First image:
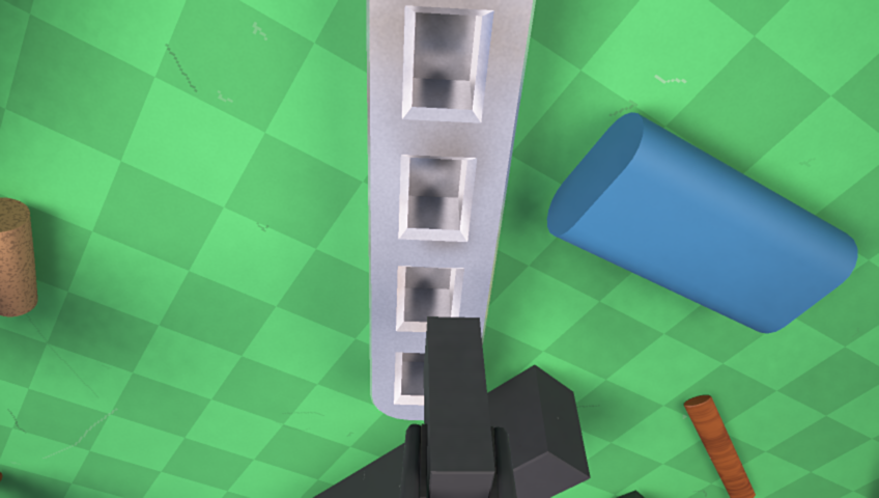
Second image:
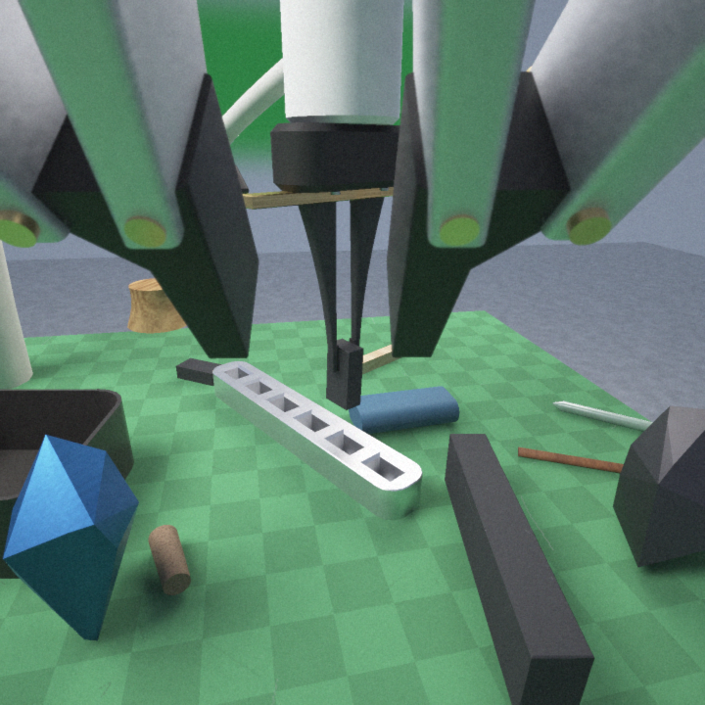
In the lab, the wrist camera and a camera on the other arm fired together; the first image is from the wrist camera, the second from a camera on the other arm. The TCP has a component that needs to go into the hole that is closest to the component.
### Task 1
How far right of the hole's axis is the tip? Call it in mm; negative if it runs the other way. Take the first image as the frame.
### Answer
5
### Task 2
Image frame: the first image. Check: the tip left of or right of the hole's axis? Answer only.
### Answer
Right
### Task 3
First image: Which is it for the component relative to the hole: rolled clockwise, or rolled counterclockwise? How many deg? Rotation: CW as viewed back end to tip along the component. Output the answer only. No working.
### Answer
0°
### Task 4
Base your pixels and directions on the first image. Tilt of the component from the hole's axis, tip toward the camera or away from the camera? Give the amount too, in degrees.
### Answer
Toward, 1°
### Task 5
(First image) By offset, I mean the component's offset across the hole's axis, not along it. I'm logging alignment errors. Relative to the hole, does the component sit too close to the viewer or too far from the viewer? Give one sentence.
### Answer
It sits too close to the viewer.
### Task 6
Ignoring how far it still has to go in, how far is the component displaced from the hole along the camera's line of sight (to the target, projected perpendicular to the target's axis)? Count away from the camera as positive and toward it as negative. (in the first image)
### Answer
-9 mm
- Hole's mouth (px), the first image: [428, 301]
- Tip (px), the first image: [450, 343]
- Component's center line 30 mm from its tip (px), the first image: [456, 458]
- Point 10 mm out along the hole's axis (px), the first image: [428, 328]
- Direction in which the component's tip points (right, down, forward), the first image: [-0.03, -0.67, 0.74]
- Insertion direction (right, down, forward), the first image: [-0.01, -0.65, 0.76]
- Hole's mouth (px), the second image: [346, 441]
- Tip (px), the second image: [343, 401]
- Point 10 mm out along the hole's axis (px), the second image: [346, 428]
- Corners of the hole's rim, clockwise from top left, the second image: [328, 438], [343, 431], [365, 444], [349, 452]
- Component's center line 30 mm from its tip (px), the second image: [344, 358]
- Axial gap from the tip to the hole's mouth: 23 mm
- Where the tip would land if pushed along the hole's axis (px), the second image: [342, 432]
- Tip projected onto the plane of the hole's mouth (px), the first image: [448, 277]
